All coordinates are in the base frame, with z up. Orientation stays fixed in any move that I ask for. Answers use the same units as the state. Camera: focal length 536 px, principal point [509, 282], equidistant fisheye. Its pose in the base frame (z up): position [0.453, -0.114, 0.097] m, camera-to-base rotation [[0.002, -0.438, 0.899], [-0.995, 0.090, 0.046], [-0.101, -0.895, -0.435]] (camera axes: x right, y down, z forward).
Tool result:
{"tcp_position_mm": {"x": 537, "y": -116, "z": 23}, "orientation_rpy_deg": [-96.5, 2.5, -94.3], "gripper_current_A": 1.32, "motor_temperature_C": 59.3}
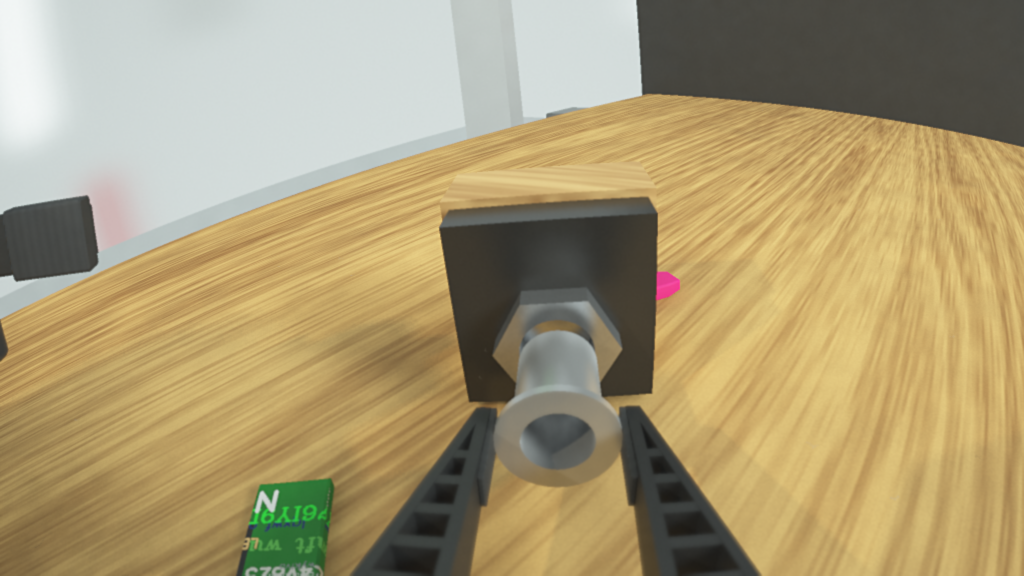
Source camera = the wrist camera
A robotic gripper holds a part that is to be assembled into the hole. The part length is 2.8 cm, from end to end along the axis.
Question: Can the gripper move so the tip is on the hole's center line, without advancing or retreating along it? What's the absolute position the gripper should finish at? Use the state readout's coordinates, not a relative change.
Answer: {"x": 537, "y": -116, "z": 22}
